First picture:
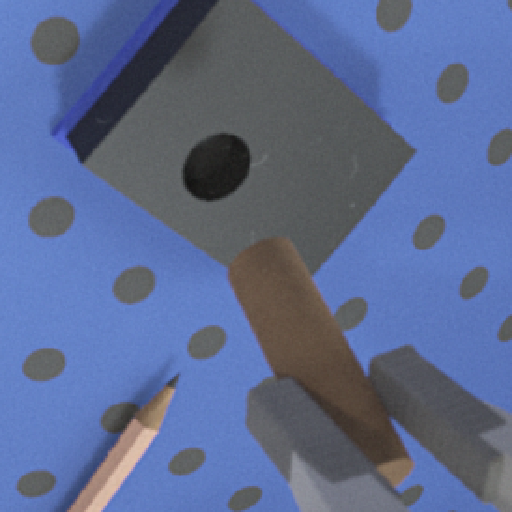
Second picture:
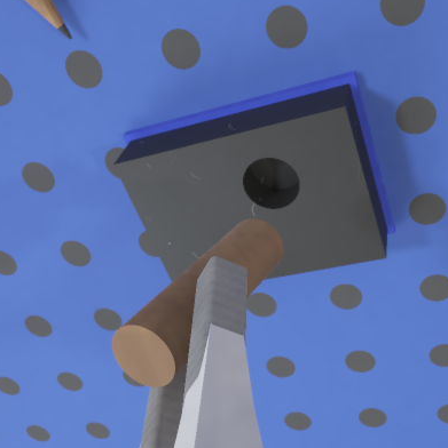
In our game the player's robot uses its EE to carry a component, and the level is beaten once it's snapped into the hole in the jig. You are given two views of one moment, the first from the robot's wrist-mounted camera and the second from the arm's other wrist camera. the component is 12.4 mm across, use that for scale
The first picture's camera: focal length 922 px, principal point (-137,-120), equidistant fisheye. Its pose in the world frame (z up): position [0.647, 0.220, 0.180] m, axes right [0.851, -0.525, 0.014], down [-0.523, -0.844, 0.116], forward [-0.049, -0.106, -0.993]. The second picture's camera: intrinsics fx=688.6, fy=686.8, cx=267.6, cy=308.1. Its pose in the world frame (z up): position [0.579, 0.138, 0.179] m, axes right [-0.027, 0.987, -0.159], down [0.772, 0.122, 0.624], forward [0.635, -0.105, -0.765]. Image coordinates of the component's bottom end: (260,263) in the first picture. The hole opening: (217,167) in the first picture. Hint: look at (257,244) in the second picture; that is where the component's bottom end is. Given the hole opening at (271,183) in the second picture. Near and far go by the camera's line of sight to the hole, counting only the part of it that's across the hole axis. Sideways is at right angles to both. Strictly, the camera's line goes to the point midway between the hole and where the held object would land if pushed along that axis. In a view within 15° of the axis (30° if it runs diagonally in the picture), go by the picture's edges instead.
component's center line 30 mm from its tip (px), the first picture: (333,402)
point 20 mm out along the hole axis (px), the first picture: (255,210)
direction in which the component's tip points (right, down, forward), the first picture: [-0.06, -0.39, 0.92]
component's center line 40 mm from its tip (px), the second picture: (160,339)
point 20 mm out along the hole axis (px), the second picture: (258,223)
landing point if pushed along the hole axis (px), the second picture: (282,165)
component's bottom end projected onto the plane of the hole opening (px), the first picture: (187,173)

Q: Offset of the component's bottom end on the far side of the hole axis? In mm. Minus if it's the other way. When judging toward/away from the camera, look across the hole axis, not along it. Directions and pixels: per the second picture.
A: -6.4

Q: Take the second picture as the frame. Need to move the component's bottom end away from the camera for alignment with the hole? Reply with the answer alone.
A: yes

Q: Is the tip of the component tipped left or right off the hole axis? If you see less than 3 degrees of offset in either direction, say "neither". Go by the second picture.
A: right

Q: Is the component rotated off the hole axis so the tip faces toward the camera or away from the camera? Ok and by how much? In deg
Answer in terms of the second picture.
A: away, 2 degrees

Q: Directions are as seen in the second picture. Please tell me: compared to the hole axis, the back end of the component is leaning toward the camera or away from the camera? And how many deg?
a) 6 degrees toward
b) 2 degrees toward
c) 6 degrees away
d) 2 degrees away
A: b

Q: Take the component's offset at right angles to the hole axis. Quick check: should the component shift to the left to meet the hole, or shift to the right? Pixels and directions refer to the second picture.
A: It should shift to the left.

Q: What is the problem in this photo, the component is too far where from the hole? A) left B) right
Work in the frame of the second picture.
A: B
